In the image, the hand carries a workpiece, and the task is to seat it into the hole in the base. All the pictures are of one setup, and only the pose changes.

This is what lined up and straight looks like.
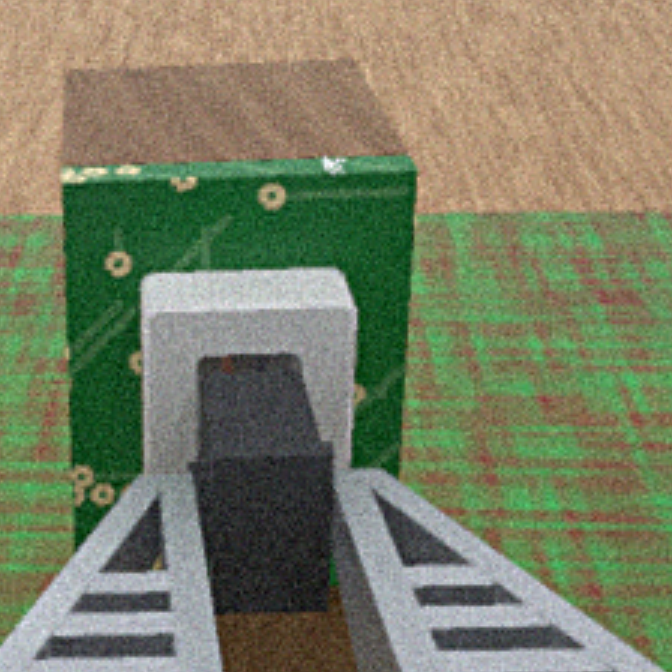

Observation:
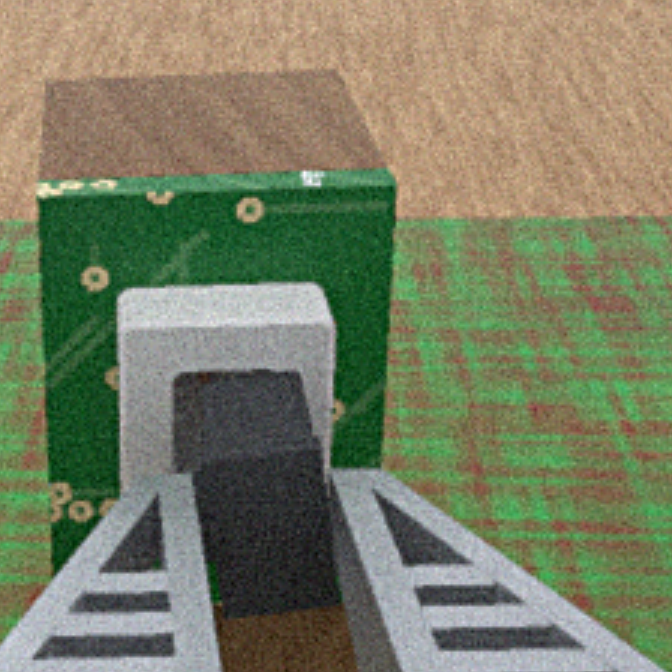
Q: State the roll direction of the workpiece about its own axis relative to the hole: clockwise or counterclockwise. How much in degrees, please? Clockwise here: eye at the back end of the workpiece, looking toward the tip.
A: counterclockwise, 8°
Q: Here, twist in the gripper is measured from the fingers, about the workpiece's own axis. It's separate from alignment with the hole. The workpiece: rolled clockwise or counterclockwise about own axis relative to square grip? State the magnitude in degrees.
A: counterclockwise, 8°
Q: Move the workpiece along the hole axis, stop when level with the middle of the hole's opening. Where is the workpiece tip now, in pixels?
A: (257, 434)
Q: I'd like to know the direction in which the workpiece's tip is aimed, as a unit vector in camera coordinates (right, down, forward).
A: [0.07, -0.44, 0.89]

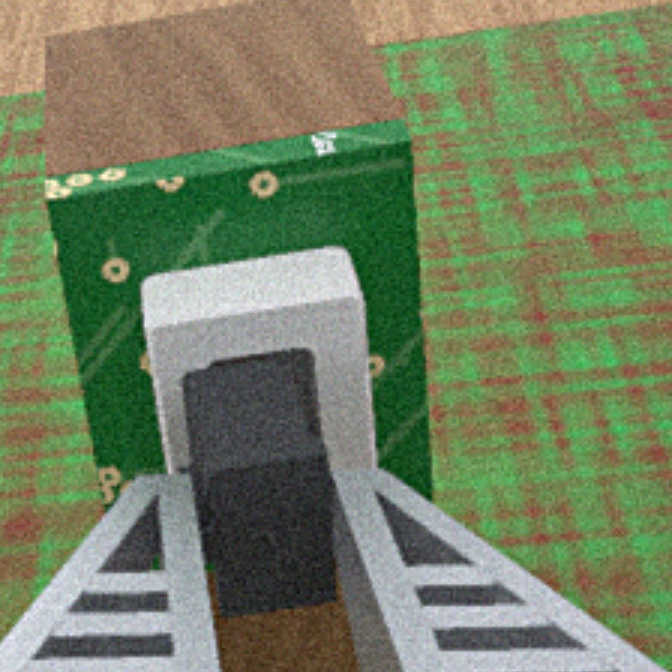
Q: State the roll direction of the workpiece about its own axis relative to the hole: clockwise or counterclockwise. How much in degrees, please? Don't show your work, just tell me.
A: clockwise, 2°
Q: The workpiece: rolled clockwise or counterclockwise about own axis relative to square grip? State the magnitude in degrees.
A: counterclockwise, 5°
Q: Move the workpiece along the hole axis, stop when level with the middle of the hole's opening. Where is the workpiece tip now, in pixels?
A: (235, 420)
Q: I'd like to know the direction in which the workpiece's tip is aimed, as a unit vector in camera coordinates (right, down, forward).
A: [-0.05, -0.52, 0.85]

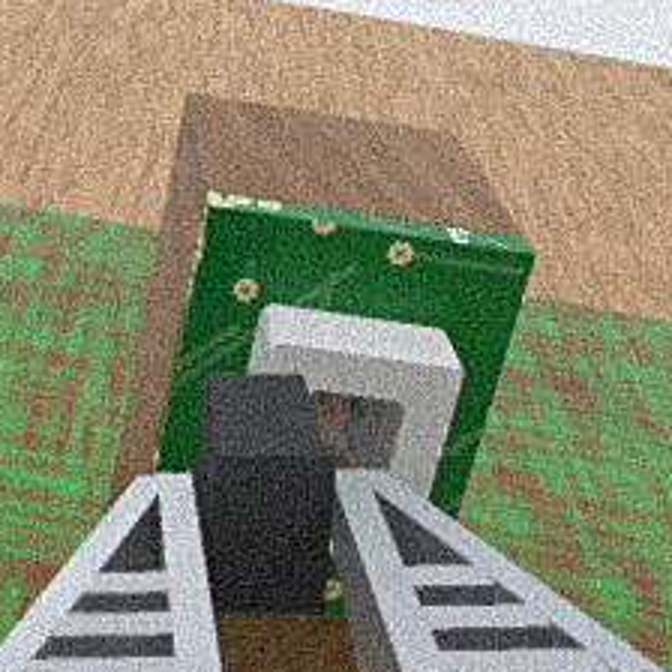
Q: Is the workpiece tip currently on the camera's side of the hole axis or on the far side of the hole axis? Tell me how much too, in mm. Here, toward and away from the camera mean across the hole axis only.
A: camera's side, 8.8 mm
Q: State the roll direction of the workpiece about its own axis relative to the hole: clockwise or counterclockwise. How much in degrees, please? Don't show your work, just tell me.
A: counterclockwise, 9°
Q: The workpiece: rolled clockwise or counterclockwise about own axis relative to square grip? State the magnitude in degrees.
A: clockwise, 2°
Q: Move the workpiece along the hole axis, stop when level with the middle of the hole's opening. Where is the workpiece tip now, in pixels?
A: (239, 381)
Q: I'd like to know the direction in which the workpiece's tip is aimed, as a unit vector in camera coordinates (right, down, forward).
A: [0.04, -0.46, 0.89]

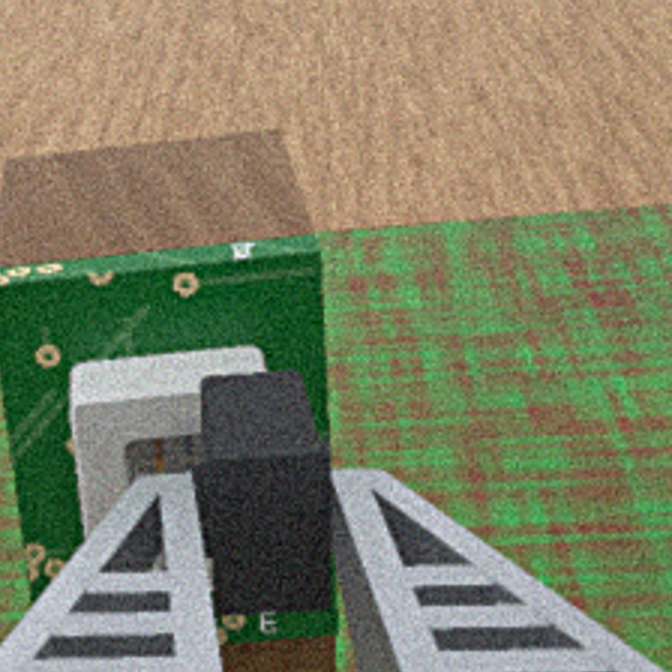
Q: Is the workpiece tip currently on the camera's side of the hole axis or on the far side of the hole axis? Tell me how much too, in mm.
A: camera's side, 7.8 mm
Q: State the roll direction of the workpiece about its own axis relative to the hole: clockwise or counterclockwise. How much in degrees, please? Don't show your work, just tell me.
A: clockwise, 2°
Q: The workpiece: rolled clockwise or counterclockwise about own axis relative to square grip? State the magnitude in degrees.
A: counterclockwise, 2°
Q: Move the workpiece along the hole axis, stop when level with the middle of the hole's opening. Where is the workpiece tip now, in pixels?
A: (244, 398)
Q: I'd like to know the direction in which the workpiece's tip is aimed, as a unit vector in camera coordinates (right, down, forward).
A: [0.04, -0.46, 0.89]

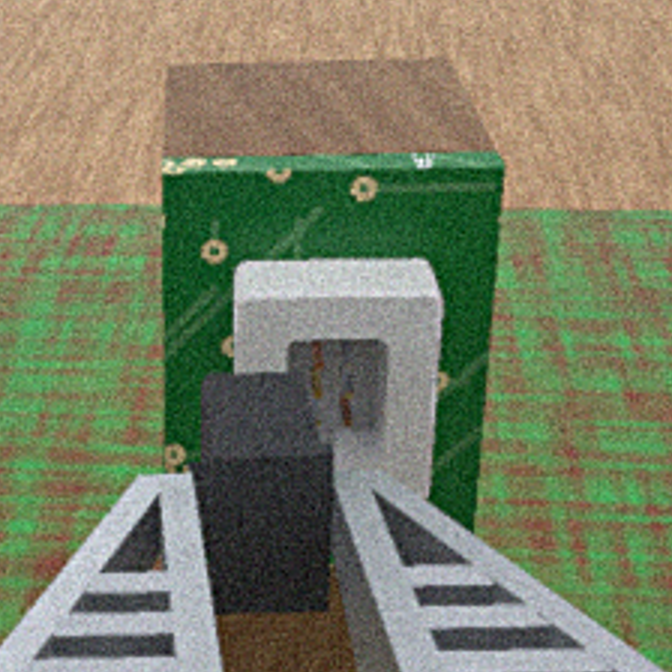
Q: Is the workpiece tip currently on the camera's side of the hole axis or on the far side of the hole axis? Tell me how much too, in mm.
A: camera's side, 2.7 mm
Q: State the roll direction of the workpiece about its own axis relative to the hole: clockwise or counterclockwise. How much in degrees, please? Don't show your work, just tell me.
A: 0°
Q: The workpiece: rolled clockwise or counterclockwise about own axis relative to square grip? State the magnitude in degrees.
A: 0°
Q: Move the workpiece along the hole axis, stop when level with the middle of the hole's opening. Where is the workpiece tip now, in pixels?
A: (247, 383)
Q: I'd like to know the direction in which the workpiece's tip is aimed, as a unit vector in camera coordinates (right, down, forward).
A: [0.04, -0.46, 0.89]
